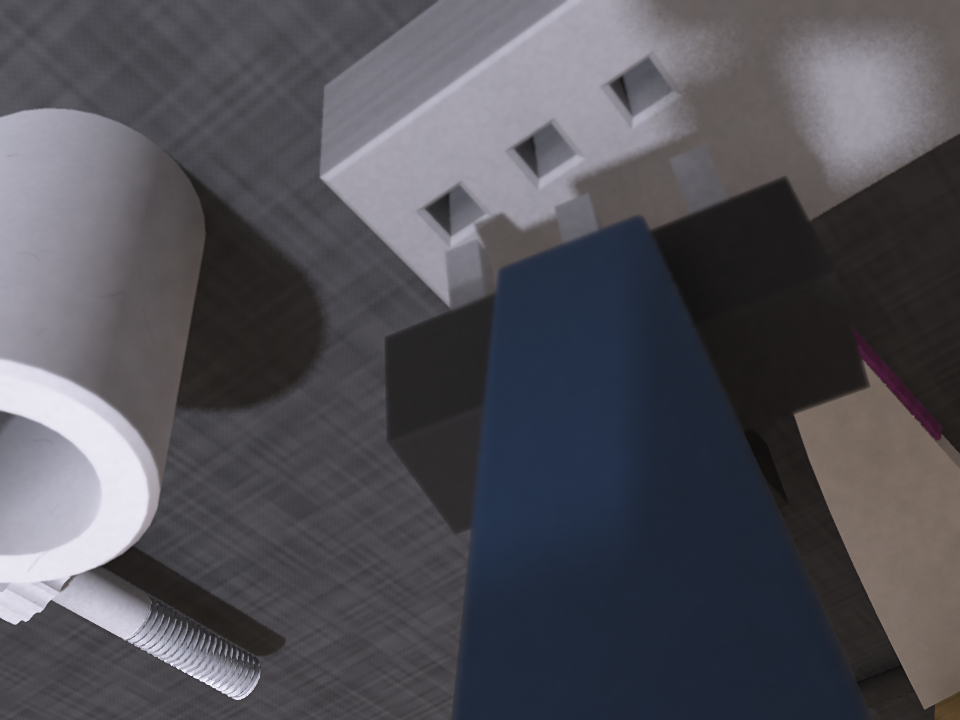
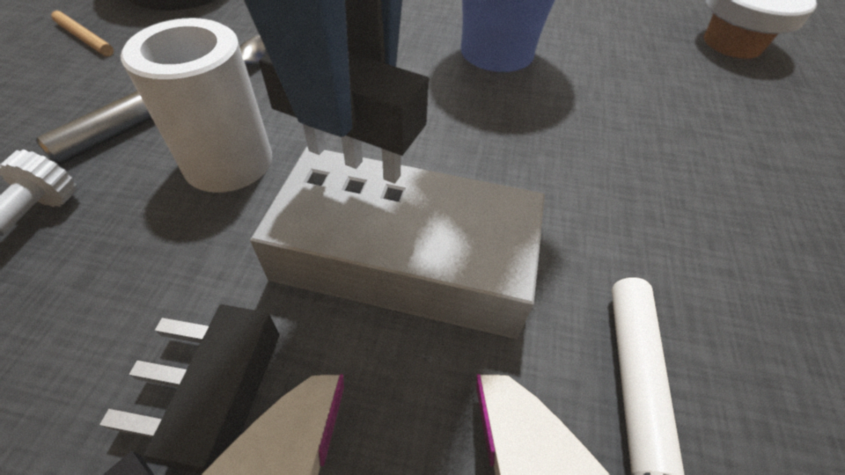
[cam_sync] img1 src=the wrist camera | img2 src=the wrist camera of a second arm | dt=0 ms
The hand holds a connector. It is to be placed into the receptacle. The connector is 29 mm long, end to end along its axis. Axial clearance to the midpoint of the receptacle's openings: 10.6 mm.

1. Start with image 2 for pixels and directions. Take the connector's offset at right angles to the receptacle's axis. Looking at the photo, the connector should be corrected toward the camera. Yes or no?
No
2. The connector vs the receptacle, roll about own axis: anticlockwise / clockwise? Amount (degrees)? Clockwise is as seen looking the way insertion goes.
Clockwise, 12 degrees
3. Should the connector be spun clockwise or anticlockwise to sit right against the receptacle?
anticlockwise
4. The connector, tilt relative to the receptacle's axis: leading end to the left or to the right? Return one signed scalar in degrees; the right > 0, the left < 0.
0
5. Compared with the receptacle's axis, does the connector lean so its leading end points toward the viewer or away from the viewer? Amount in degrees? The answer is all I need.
0 degrees
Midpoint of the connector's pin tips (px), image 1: (577, 213)
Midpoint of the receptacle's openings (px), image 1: (545, 155)
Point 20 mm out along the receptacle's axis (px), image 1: (571, 267)
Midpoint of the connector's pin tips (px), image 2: (354, 163)
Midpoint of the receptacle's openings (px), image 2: (354, 185)
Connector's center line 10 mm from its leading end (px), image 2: (350, 134)
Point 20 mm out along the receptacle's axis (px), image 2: (348, 132)
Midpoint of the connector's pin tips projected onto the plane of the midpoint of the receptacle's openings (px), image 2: (357, 189)
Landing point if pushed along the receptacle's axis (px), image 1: (563, 158)
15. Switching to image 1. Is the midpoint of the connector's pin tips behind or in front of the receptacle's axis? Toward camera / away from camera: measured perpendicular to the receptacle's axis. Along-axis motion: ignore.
Behind
